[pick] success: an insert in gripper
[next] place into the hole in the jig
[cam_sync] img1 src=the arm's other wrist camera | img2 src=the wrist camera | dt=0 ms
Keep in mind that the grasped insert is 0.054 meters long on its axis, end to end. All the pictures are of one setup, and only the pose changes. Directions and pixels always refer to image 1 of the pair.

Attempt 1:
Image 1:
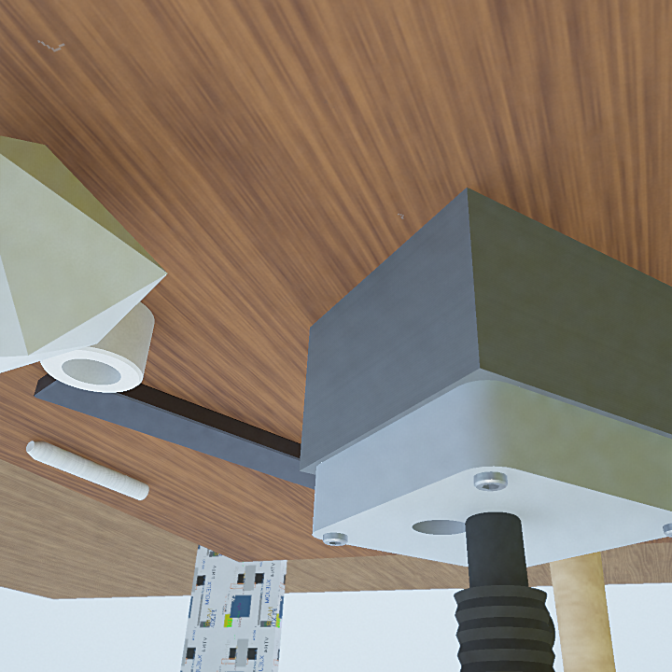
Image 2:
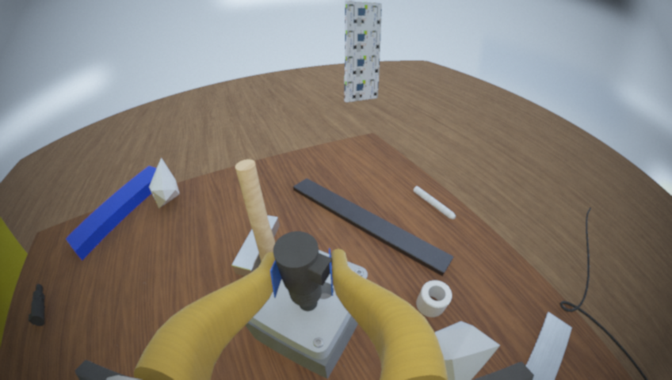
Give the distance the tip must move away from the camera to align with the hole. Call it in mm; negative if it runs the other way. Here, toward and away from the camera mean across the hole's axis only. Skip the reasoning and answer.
7
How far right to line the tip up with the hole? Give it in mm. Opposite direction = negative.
-11
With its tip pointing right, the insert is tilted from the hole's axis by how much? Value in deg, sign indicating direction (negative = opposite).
-1
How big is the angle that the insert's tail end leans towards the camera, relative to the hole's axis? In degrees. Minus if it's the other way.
2
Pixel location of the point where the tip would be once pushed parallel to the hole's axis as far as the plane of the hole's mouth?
x=492, y=518
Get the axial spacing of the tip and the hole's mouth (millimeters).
0 mm

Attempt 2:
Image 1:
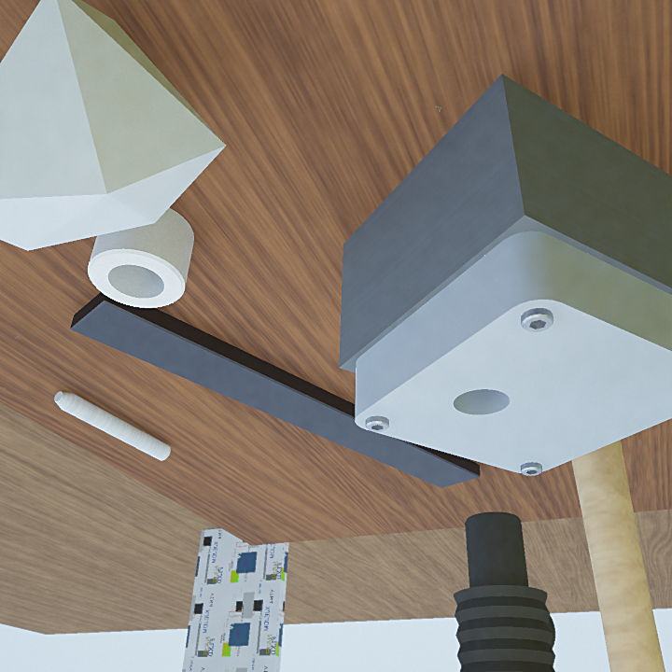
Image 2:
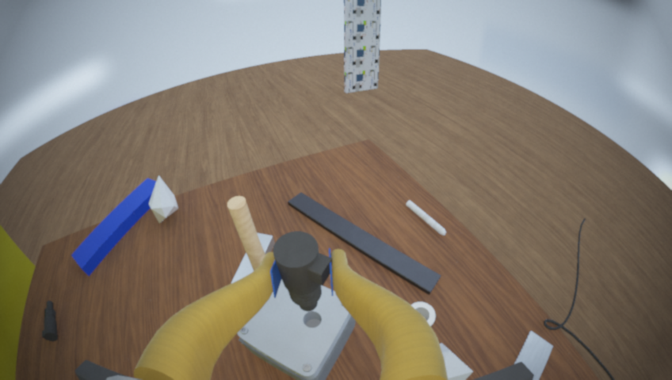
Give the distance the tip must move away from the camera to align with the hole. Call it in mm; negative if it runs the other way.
0
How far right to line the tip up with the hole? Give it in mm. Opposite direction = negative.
0
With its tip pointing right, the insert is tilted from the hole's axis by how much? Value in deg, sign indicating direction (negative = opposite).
0
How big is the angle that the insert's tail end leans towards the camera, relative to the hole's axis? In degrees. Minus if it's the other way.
0
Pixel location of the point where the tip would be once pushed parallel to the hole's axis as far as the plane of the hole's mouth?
x=481, y=402
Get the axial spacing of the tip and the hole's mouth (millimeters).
27 mm
